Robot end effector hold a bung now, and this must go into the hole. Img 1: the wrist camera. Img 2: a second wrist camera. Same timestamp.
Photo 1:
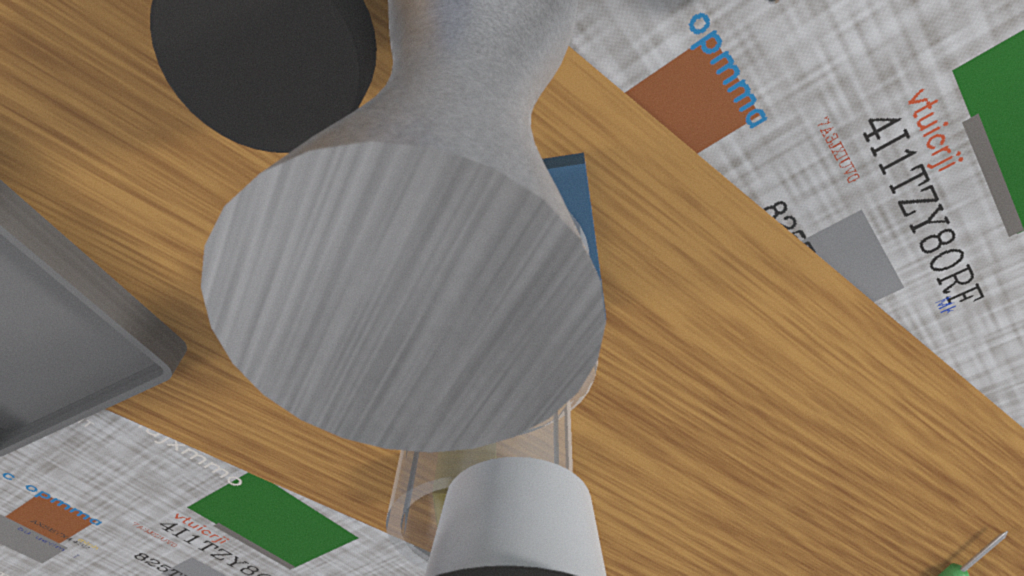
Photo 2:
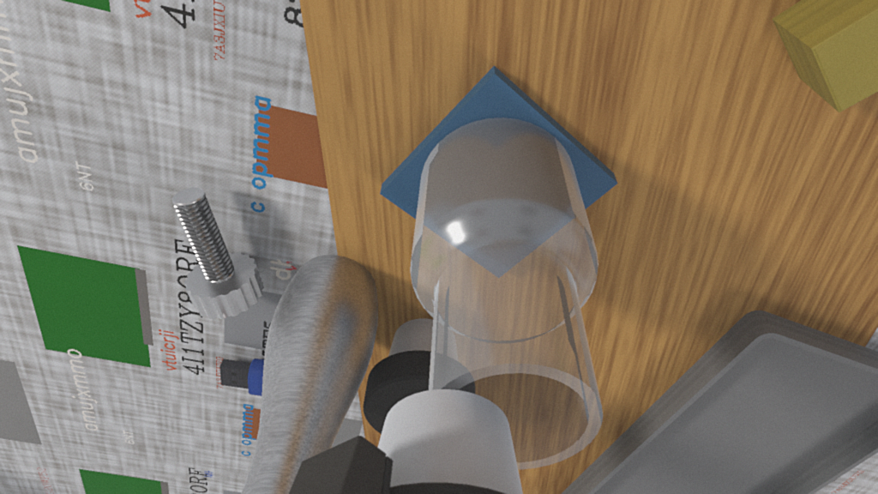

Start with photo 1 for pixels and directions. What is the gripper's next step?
Shift the bung 6.3 mm left and 11.6 mm away from the camera. Then push it straight in.
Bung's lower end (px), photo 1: [518, 502]
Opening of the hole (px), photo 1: [480, 533]
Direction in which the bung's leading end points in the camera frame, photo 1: [0.03, -0.62, 0.79]
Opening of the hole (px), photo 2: [513, 421]
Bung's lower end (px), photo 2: [446, 429]
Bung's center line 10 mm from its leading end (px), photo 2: [445, 475]
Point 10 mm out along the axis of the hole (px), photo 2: [517, 468]
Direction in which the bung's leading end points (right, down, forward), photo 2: [0.03, -0.62, 0.79]
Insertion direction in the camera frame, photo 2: [0.03, -0.62, 0.79]
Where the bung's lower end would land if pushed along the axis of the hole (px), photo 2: [447, 424]
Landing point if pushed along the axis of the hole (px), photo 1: [518, 497]
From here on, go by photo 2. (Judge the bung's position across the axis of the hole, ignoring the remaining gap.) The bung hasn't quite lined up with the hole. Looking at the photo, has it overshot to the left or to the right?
It has overshot to the left.
